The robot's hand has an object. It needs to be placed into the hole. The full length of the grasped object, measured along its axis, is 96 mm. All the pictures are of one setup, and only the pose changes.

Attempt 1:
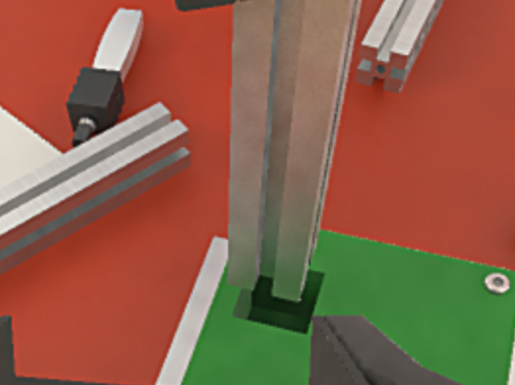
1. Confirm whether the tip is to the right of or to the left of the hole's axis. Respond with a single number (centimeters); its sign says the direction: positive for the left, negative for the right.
0.2

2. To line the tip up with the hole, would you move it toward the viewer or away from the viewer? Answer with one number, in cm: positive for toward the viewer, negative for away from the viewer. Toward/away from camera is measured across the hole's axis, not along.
0.0
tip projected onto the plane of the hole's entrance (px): (270,292)
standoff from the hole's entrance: 1.0 cm

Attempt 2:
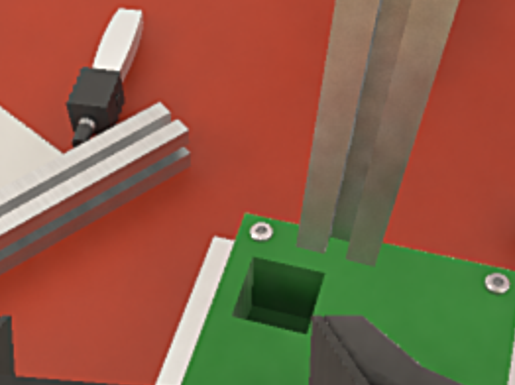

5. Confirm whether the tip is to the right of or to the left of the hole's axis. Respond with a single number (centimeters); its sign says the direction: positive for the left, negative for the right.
-1.1
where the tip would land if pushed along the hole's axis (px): (331,296)
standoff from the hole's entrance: 2.4 cm

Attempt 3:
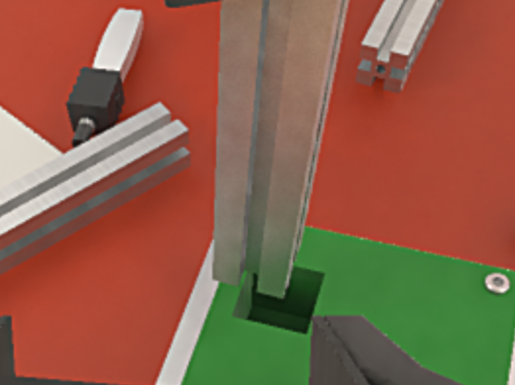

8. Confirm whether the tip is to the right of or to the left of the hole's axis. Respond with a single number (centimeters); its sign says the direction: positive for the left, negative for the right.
0.5

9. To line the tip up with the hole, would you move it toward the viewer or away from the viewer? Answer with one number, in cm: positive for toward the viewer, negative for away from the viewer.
0.1
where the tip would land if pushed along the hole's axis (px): (256,290)
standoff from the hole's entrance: 1.1 cm

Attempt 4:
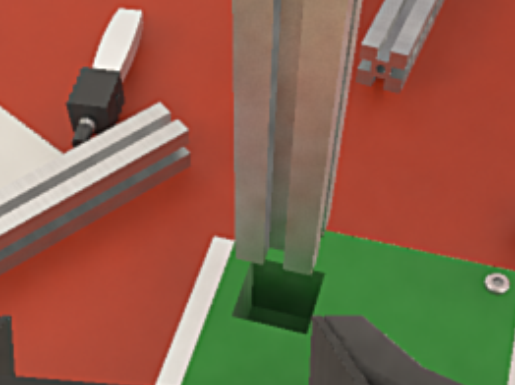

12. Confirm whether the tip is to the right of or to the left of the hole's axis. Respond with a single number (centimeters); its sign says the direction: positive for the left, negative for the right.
0.0

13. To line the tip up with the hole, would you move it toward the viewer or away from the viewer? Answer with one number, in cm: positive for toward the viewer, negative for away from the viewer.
0.0
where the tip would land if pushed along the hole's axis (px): (278,294)
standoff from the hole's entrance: 2.0 cm

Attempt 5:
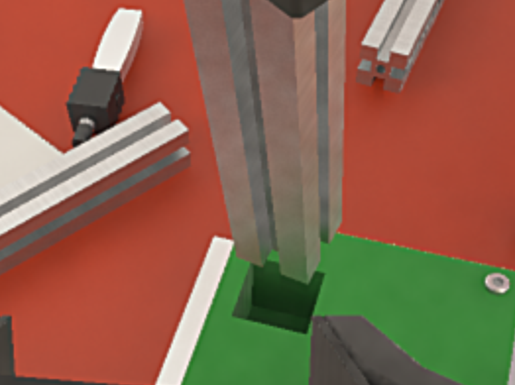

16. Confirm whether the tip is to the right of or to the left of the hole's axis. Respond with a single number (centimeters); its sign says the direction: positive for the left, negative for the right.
-0.1

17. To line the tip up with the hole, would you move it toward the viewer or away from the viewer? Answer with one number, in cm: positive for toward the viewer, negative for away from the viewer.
-0.2
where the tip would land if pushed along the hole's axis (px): (283,303)
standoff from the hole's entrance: 2.2 cm

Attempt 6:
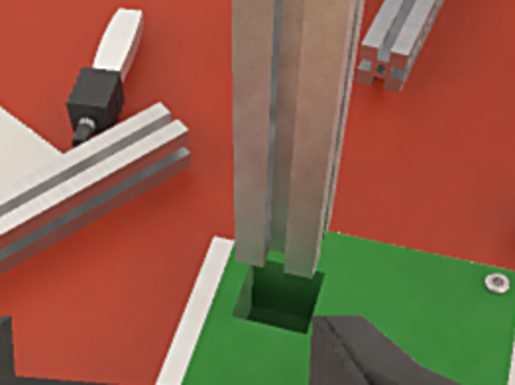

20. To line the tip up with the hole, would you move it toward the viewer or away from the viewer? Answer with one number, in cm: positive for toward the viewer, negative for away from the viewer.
-0.2
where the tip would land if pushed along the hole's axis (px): (278,303)
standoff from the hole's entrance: 2.2 cm

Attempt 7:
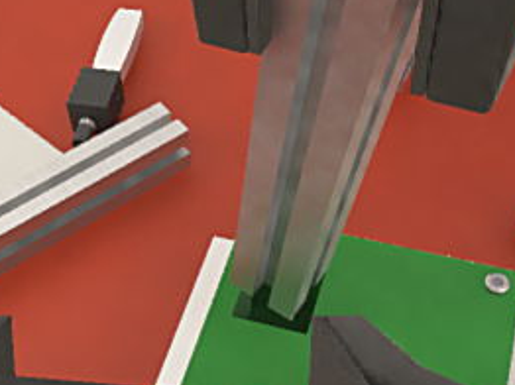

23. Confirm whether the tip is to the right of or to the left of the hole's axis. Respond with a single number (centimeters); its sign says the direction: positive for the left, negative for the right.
0.0

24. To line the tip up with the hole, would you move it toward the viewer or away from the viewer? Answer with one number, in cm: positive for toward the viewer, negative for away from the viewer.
0.0
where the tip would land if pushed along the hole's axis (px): (278,294)
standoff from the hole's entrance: 0.7 cm

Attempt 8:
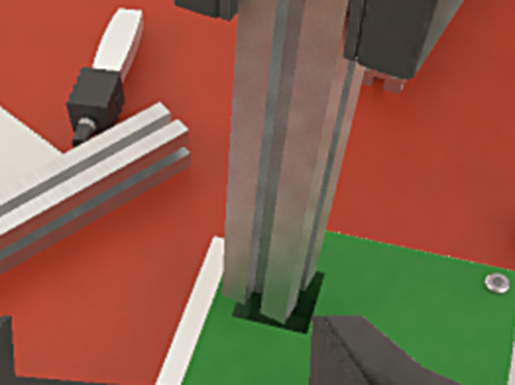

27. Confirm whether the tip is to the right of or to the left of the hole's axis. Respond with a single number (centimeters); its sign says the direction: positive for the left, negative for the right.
0.2

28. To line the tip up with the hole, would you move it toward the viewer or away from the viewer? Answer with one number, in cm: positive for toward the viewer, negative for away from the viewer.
0.1
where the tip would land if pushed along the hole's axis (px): (268,291)
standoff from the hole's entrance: 0.3 cm
